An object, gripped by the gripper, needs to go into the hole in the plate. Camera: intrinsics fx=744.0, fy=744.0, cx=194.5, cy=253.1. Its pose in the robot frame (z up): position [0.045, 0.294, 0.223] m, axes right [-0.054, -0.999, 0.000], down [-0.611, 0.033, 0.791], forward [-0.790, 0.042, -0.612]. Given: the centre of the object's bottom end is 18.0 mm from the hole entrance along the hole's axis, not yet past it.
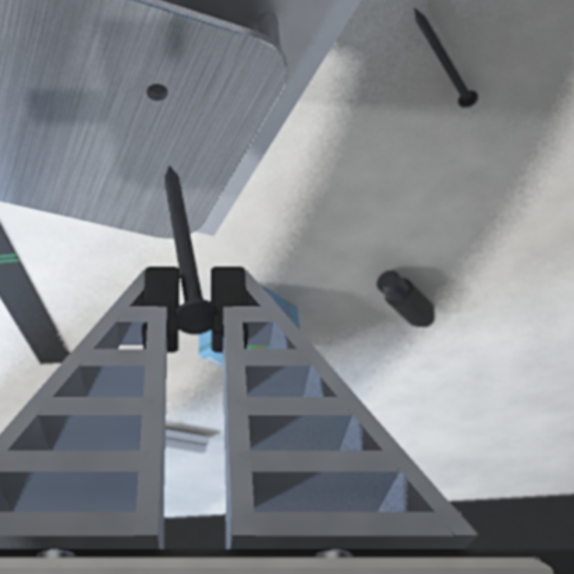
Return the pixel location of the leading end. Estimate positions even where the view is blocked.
[169, 166]
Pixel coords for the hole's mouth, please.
[157, 92]
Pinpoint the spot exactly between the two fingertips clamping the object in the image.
[195, 276]
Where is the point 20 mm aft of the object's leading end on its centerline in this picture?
[178, 218]
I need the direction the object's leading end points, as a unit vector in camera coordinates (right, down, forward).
[-0.12, -0.62, 0.77]
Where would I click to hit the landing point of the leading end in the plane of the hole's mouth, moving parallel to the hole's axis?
[171, 112]
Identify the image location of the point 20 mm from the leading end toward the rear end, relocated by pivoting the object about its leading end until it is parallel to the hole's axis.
[167, 235]
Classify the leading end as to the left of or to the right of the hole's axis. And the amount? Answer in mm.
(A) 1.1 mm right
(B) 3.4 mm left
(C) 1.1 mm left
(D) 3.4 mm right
D
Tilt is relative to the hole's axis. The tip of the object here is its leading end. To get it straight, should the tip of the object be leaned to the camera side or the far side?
Lean it 14° to the camera side.
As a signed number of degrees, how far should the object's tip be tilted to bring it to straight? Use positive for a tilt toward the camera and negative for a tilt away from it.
+14°
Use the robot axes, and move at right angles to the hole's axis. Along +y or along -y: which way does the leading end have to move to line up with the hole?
+y
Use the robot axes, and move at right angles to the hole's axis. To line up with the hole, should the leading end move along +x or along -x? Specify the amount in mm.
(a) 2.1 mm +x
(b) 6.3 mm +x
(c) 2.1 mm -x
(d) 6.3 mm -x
b
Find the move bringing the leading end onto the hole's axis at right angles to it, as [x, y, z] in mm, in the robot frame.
[6.3, 2.7, 0.0]
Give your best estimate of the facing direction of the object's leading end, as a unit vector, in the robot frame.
[-0.22, 0.14, -0.97]
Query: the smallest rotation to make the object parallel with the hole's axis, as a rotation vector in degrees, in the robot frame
[-8, -13, 0]
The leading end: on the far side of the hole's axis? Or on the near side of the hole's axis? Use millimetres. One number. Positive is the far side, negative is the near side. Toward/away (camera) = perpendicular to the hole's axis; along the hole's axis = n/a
6.0
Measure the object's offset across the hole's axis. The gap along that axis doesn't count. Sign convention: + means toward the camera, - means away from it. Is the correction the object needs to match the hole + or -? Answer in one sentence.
The correction is +.
